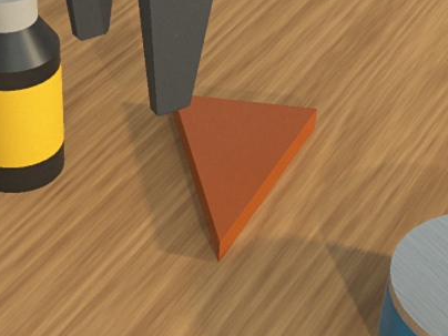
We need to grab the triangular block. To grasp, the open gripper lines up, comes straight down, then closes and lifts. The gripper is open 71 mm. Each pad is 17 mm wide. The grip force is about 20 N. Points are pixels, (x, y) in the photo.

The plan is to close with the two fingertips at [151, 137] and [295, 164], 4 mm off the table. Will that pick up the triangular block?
Yes
